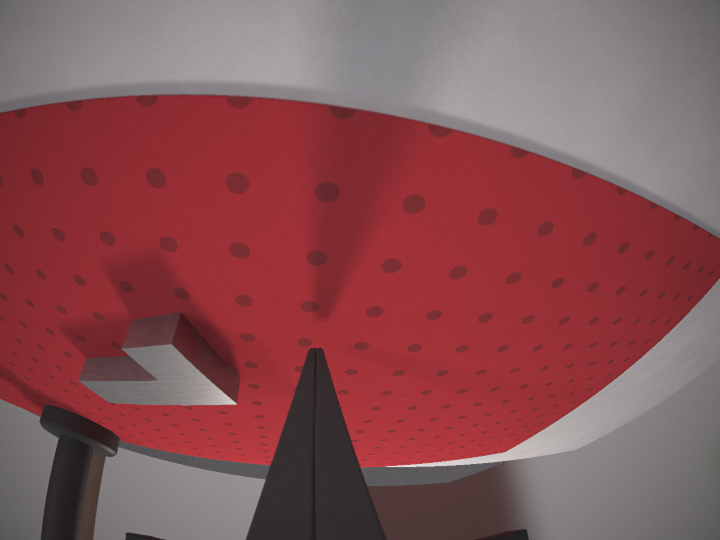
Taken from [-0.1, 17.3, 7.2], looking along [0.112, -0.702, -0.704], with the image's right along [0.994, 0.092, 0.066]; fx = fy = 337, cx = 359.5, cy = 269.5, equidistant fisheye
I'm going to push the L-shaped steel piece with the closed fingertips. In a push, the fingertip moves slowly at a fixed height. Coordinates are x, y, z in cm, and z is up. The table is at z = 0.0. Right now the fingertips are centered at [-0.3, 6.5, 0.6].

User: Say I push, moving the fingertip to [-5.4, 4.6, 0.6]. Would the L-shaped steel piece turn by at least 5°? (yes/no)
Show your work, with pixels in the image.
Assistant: The push goes from [316, 351] to [198, 368].
In the image, it goes mostly left.
The center of mass is at [154, 375].
The push's line passes through the center of mass.
Pushing left, through the center of mass, slides it with almost no turn.
Answer: no
